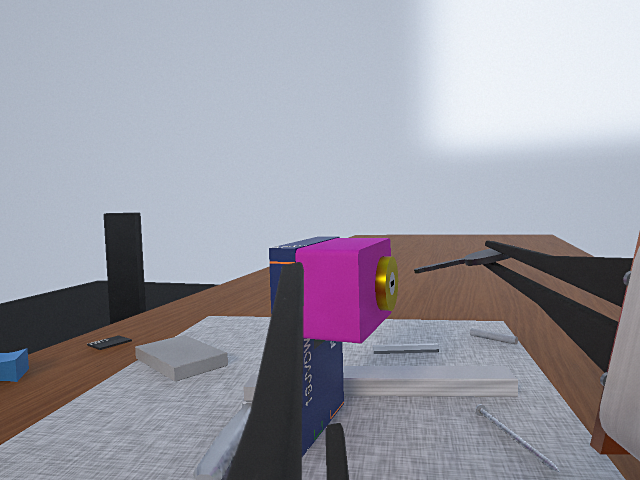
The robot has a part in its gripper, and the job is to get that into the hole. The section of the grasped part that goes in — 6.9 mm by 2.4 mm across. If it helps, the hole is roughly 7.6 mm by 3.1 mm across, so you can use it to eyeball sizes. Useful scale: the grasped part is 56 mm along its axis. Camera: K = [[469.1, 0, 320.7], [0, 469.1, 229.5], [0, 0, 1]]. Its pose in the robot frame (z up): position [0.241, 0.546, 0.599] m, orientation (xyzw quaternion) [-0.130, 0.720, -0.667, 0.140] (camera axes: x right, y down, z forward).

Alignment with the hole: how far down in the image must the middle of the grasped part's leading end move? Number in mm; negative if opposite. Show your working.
Tip at (414, 271), hole at (392, 283)
Gap along the axis ≈ 10.8 mm
Pushed straight in, it lands at (396, 270)
Its miss has a component of 13.1 px up in the image
Scale that way ≈ 1.74 px/mm
Offset = 13.1 / 1.74 = 7.5 mm
=> 7.5
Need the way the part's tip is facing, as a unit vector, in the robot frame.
[0.97, 0.02, -0.23]
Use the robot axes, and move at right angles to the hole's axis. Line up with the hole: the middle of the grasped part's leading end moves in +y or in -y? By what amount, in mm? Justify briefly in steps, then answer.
Move down in the image ≈ 7.5 mm, along [0.00, 0.18, -0.98]
Move away from the camera ≈ -9.1 mm, along [0.00, -0.98, -0.18]
y: 7.5 × 0.18 + -9.1 × -0.98 = 10.3 mm
=> +y, 10.3 mm
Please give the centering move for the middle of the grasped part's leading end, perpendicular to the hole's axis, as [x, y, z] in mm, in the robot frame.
[0.0, 10.3, -5.8]
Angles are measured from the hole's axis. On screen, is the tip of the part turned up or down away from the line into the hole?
down
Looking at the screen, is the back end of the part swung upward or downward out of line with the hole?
upward
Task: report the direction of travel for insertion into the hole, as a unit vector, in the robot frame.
[1.00, 0.00, 0.00]
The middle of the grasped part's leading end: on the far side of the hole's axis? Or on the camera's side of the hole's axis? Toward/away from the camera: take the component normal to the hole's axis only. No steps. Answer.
far side
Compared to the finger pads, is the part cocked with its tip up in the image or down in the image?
down
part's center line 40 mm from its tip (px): (485, 256)
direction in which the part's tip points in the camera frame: [-0.90, 0.24, 0.36]
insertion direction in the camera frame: [-0.93, 0.00, 0.37]
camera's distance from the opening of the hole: 27.1 cm
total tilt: 14 degrees
